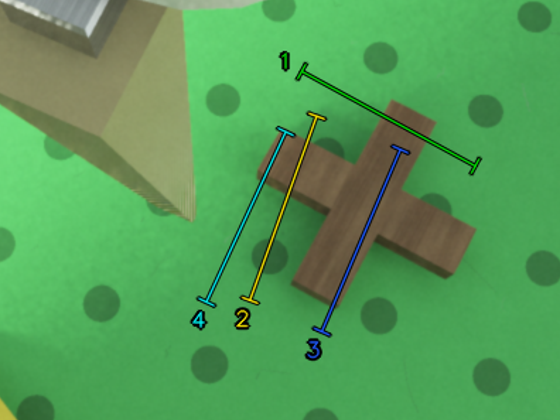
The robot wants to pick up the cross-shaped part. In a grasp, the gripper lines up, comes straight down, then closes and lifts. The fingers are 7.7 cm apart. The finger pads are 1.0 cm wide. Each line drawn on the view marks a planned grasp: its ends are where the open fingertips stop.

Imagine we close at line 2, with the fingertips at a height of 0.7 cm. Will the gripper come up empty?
No.
